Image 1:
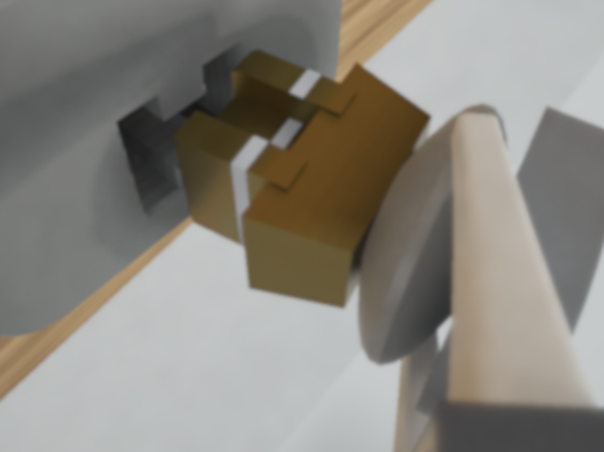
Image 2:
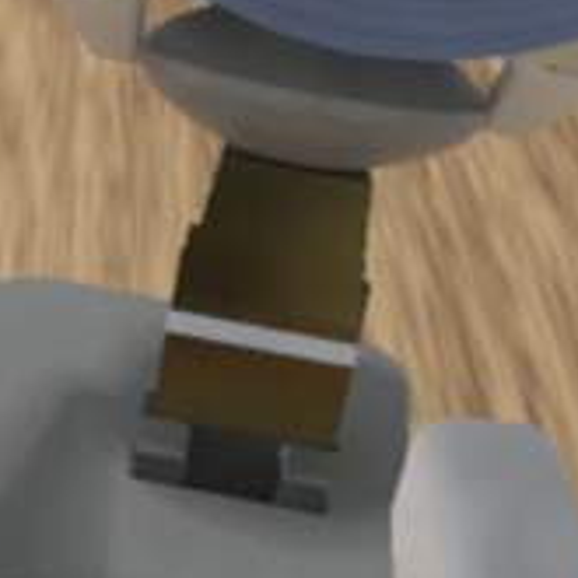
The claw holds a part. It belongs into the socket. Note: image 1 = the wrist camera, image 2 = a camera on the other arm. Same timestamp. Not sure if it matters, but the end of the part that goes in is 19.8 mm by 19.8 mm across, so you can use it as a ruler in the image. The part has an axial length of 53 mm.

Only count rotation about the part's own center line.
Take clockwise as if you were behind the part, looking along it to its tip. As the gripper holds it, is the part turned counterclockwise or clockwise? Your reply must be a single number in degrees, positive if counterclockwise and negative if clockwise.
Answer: 0
